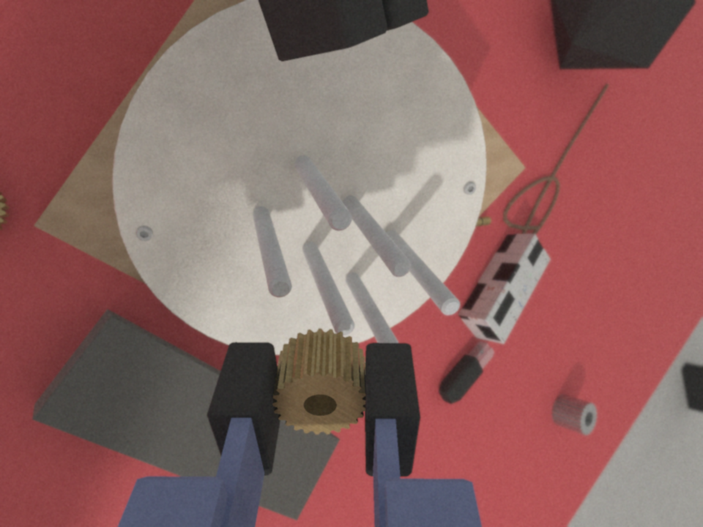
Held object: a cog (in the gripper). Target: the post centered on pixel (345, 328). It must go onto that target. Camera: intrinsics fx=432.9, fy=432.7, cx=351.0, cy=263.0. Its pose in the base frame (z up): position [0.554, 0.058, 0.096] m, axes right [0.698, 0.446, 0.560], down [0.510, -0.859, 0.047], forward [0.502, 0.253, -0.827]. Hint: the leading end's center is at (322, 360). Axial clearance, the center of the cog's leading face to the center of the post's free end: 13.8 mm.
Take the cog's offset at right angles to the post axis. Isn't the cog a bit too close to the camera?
Yes

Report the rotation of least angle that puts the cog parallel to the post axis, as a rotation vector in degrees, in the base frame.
[-14, 6, 3]

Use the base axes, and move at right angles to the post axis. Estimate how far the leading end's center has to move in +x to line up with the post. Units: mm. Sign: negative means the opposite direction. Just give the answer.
9

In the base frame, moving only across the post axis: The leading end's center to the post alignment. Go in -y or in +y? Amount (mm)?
+y, 5 mm

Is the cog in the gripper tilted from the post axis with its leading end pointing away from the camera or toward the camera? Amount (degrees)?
toward, 1 degree

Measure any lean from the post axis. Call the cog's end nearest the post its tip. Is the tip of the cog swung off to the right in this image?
Yes.

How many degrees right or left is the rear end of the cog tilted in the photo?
15° left.

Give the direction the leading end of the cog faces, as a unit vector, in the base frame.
[0.12, 0.68, -0.73]

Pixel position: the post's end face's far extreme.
(347, 334)

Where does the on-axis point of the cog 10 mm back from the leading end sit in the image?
(320, 391)

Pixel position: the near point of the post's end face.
(343, 323)

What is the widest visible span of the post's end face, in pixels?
16 px

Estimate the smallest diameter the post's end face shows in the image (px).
12 px

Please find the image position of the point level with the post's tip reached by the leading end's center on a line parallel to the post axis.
(311, 328)

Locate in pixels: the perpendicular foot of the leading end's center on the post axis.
(359, 359)
